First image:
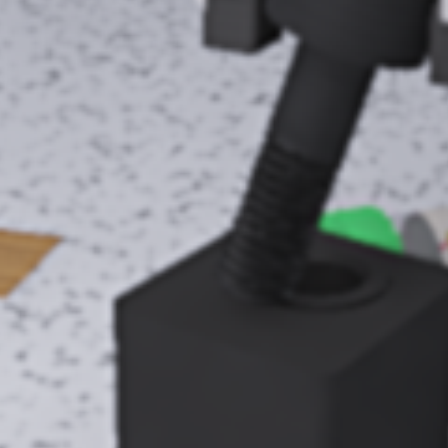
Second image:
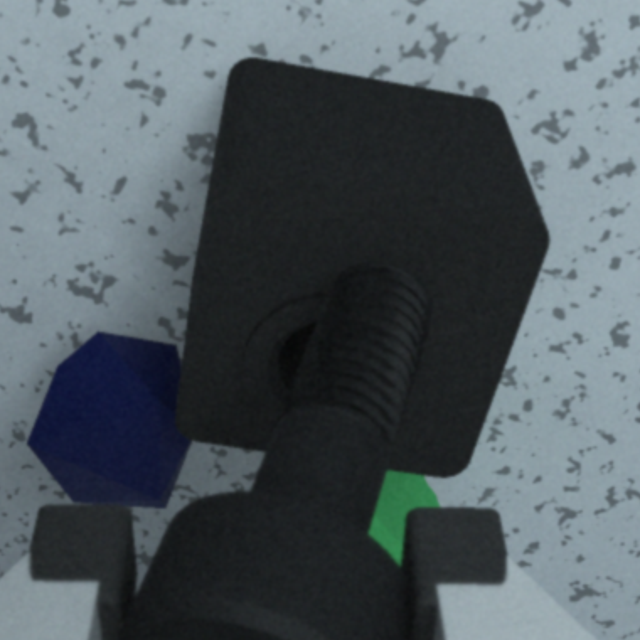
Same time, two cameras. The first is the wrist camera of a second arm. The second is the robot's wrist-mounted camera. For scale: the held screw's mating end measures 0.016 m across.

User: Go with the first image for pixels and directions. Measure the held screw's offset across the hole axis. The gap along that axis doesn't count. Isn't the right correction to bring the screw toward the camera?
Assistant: No
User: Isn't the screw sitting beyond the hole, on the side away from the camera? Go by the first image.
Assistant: No
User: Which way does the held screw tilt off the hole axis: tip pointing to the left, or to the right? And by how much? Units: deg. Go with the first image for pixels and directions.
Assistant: left, 17.8°
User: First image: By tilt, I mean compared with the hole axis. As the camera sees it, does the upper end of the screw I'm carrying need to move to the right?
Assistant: No
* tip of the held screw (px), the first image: [253, 285]
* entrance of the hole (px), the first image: [319, 272]
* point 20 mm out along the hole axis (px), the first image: [321, 176]
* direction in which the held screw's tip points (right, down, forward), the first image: [-0.34, 0.89, 0.29]
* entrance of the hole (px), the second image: [330, 370]
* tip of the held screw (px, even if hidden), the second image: [382, 301]
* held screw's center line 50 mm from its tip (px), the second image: [290, 566]
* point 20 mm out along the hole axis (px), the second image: [335, 453]
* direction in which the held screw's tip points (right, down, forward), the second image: [0.28, -0.63, 0.72]
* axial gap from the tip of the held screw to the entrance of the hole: 2.4 mm
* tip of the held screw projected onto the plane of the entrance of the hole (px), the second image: [380, 292]
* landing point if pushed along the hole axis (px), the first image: [253, 297]
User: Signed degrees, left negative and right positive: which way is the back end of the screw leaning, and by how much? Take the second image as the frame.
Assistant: -16.9°
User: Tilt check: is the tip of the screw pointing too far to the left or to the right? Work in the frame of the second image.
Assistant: right
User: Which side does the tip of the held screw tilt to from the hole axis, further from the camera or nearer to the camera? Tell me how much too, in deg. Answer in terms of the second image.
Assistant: nearer, 5.9°
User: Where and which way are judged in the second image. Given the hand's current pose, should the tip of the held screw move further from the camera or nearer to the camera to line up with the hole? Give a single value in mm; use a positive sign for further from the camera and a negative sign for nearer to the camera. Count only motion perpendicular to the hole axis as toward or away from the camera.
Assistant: 13.7
